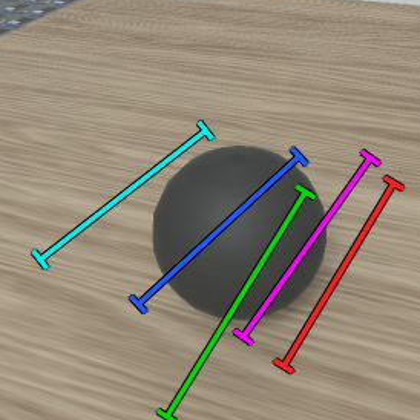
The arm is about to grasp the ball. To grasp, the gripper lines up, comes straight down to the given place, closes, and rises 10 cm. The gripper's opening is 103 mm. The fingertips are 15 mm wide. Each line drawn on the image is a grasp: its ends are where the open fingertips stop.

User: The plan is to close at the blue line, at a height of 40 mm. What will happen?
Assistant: It's held firmly, and lifts cleanly.
